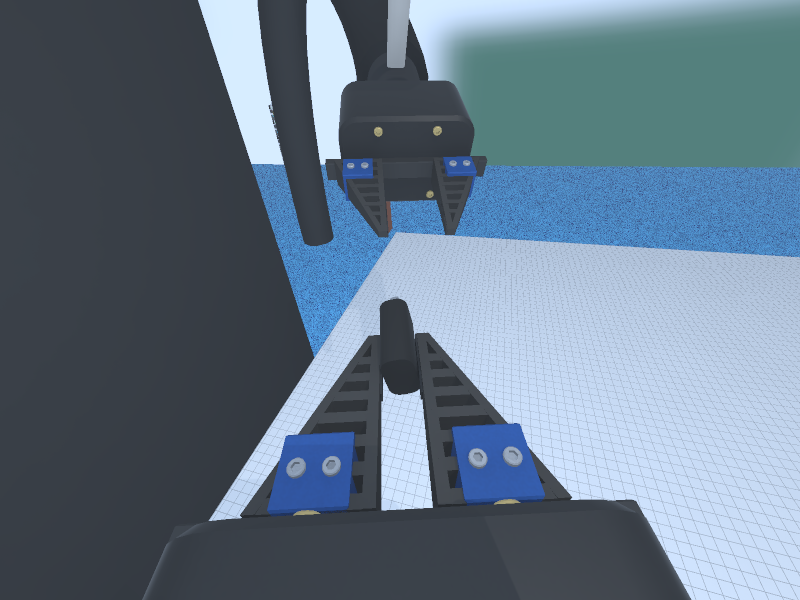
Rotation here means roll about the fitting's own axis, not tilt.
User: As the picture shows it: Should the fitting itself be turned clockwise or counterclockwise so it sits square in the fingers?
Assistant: clockwise
